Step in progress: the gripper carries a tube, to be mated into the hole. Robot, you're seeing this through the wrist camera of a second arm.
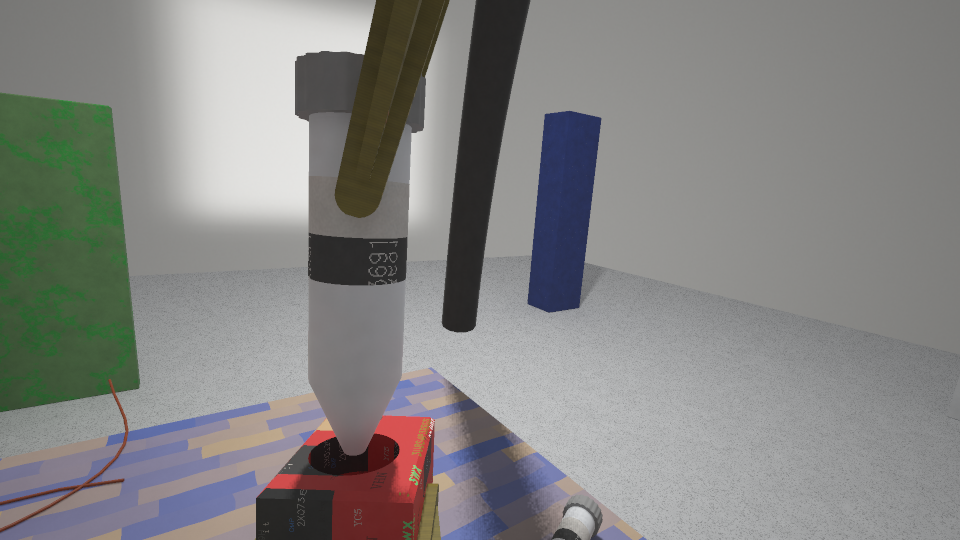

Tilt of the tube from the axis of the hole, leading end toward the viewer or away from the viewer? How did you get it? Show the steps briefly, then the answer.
If it were straight, the tube would be seen about 64° from end-on
It's seen about 59° from end-on
Its back end leans 64 - 59 = 5° toward the viewer, so its leading end points away from the viewer
=> Away

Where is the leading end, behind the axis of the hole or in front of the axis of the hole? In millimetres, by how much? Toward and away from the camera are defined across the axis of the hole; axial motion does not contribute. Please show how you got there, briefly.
Leading end at (354, 449), hole at (355, 451)
Gap along the axis ≈ 1.8 mm
Pushed straight in, it lands at (354, 455)
Its miss has a component of 3.9 px toward the viewer
Scale that way ≈ 1.73 px/mm
Offset = 3.9 / 1.73 = 2.3 mm
=> 2.3 mm in front

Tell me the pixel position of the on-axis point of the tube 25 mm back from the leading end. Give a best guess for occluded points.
(356, 362)

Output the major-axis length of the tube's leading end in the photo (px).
23

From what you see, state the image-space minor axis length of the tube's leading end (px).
12

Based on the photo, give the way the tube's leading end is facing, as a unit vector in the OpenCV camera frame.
[-0.07, 0.99, 0.16]
